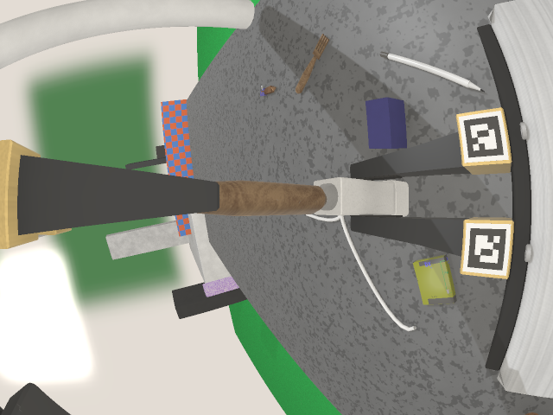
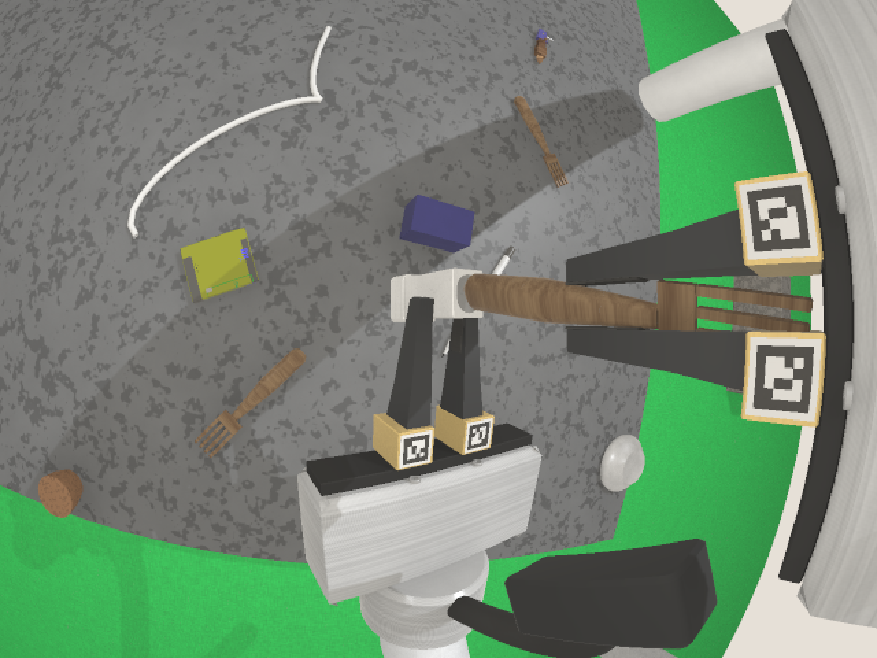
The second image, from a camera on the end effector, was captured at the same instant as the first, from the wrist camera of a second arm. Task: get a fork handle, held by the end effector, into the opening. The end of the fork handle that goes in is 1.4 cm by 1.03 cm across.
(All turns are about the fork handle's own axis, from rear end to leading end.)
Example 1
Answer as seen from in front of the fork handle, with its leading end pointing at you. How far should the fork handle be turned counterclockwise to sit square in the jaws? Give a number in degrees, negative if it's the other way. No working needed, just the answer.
21
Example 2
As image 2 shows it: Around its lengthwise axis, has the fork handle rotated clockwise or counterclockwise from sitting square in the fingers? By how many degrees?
counterclockwise, 21°
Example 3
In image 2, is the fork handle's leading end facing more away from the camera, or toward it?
away
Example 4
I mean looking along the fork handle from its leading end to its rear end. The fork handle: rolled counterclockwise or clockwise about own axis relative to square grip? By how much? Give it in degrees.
clockwise, 21°
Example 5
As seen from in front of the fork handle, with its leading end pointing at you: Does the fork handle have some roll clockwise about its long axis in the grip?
yes
